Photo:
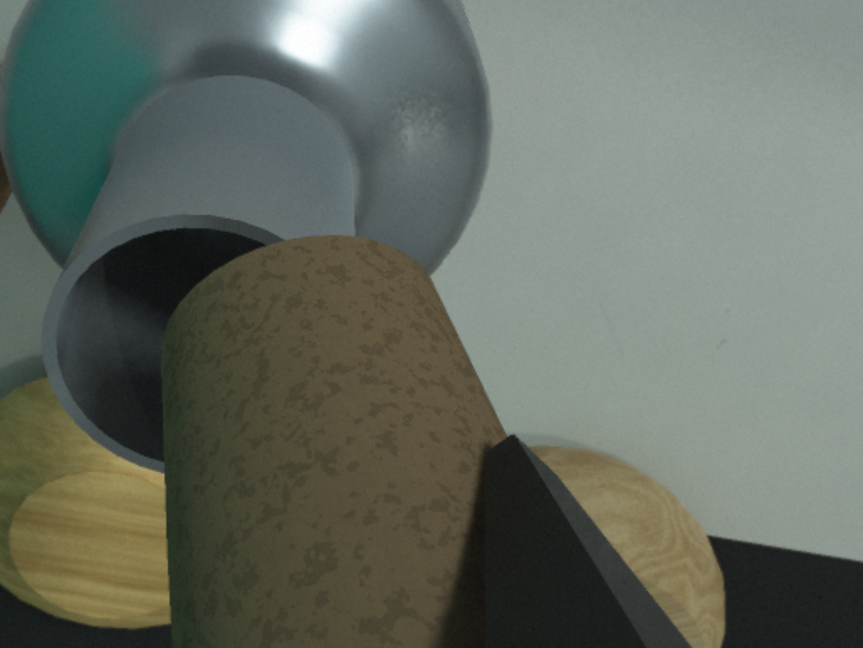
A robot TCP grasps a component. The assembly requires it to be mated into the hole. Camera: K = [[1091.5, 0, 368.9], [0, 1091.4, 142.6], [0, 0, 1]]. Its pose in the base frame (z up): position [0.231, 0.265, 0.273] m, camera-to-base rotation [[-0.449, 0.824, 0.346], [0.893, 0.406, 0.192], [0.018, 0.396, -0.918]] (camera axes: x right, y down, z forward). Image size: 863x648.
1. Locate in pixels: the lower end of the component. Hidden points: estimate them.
[303, 337]

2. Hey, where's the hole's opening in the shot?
[199, 353]

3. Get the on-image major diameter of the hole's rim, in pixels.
286

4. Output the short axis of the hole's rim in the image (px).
237

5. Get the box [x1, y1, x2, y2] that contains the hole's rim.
[56, 228, 340, 466]

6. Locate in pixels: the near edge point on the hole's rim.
[215, 229]

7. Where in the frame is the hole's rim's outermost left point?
[56, 335]

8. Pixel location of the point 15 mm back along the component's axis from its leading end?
[337, 473]

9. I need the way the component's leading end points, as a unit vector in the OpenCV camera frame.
[-0.23, -0.63, 0.74]

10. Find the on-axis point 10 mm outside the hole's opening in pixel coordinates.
[186, 413]

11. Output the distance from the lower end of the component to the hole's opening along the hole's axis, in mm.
9.5

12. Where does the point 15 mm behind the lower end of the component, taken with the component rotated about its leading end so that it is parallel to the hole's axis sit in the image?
[296, 440]

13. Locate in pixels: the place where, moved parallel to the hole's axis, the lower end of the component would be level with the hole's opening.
[307, 285]

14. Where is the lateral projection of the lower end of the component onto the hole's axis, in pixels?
[187, 410]

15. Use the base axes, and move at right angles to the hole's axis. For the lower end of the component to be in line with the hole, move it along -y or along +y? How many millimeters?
6.6 mm -y

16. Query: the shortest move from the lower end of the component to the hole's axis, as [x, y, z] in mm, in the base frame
[12.4, -6.6, 0.0]

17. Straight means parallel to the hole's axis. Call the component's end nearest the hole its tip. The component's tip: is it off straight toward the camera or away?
Toward, by 14°.

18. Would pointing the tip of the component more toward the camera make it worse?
Yes

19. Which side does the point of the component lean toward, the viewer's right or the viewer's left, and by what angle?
The viewer's left, 15°

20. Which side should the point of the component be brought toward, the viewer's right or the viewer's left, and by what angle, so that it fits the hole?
The viewer's right, 15°

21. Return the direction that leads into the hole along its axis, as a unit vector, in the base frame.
[0.00, 0.00, -1.00]

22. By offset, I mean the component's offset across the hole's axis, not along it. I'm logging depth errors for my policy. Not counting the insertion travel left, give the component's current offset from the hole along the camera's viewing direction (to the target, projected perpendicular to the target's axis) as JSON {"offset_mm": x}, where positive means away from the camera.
{"offset_mm": -9.9}
